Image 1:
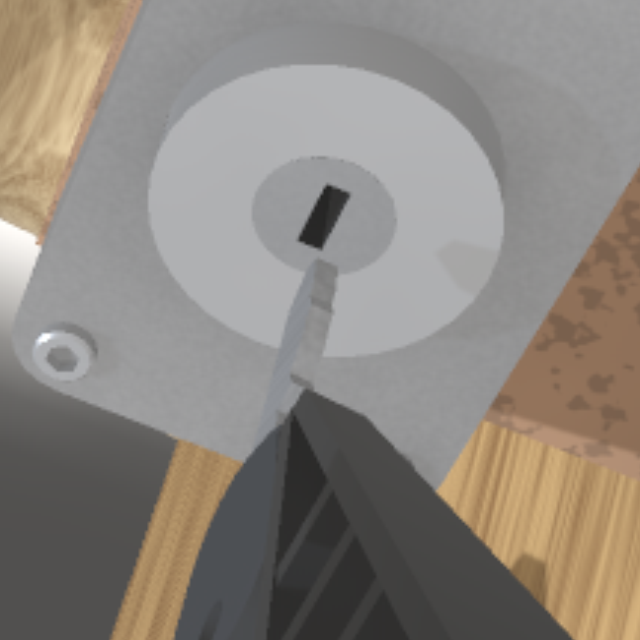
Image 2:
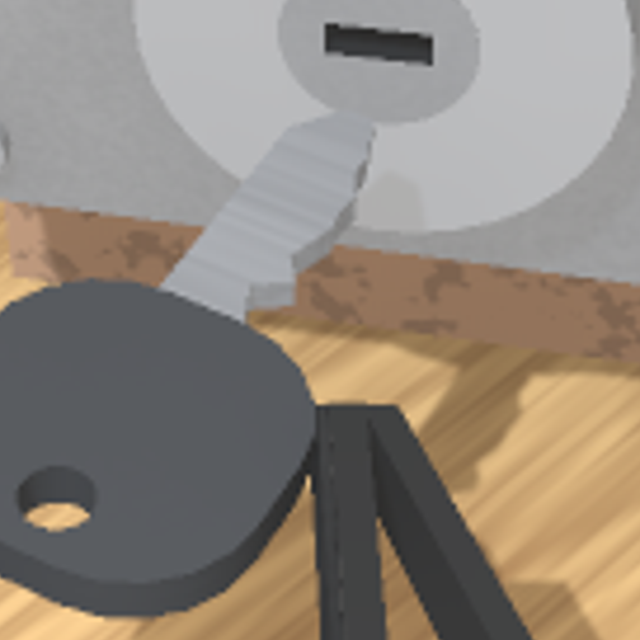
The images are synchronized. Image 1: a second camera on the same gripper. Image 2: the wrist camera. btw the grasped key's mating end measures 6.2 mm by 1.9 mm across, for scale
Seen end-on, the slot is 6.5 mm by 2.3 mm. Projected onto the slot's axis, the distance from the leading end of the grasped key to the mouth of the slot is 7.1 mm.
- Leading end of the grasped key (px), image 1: (322, 267)
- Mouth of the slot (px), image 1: (323, 217)
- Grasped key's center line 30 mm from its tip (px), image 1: (238, 595)
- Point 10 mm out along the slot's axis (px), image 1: (311, 289)
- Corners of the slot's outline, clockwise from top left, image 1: (326, 183), (351, 193), (321, 250), (296, 240)
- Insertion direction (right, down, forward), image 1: [0.14, -0.51, 0.85]
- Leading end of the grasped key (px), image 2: (359, 127)
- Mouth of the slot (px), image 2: (378, 44)
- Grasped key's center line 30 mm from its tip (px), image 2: (89, 474)
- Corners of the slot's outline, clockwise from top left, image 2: (324, 22), (433, 35), (432, 65), (324, 52)
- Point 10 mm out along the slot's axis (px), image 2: (345, 153)
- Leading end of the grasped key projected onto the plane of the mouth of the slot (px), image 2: (381, 51)
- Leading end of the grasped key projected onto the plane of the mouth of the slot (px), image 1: (330, 217)
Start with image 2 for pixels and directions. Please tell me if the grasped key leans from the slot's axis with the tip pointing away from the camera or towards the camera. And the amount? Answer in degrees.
Towards, 3 degrees
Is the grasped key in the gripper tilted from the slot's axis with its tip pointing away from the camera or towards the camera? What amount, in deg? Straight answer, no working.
Towards, 3 degrees
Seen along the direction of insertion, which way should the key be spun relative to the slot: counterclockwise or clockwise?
It should be spun counterclockwise.
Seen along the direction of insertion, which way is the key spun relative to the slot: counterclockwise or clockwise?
It's spun clockwise.
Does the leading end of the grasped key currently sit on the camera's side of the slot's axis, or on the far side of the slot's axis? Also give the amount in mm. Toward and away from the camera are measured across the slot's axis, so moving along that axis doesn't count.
Far side, 0.5 mm
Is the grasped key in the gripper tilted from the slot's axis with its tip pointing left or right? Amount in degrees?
Right, 16 degrees
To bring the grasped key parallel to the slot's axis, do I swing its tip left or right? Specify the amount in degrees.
Left, 16 degrees
